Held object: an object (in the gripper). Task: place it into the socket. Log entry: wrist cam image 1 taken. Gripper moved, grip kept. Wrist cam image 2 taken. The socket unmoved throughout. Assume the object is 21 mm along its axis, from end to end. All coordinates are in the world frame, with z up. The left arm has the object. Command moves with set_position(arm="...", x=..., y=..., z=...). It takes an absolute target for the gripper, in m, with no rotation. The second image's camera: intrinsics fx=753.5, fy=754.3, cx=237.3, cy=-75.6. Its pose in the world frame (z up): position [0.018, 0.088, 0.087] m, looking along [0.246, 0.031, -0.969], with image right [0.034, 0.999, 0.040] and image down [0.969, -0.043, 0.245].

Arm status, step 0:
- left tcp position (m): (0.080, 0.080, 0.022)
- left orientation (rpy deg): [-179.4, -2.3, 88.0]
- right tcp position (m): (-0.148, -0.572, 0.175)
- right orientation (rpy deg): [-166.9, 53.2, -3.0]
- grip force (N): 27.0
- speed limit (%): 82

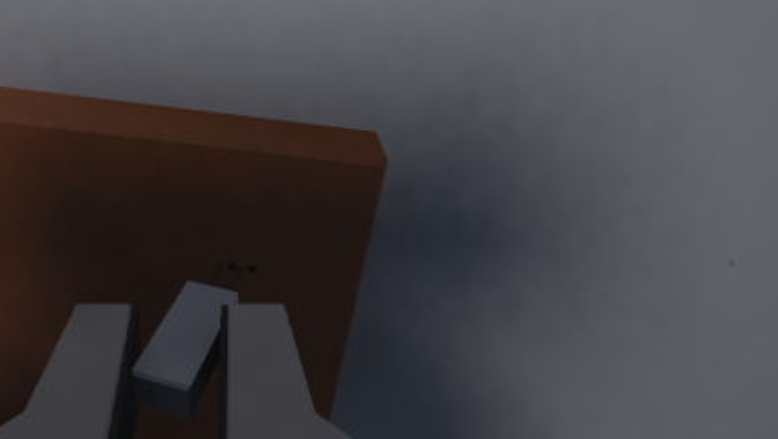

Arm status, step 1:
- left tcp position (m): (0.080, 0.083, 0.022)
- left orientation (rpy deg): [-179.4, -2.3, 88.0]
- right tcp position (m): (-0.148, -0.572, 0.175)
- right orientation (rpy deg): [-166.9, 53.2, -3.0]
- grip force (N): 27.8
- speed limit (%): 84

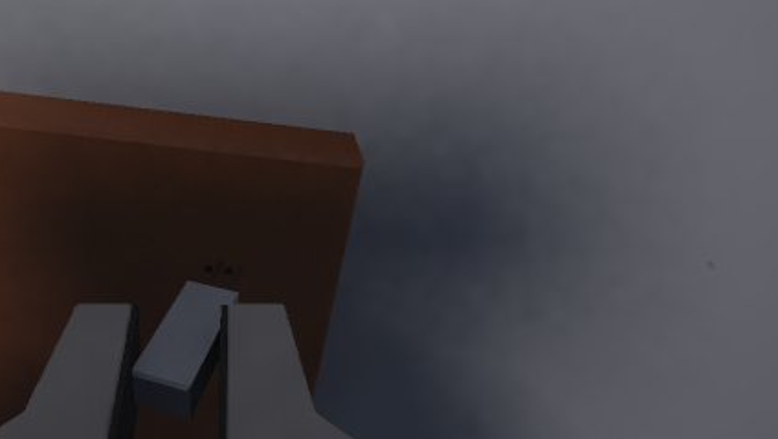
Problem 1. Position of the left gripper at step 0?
(0.080, 0.080, 0.022)
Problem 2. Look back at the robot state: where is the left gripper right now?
(0.080, 0.083, 0.022)
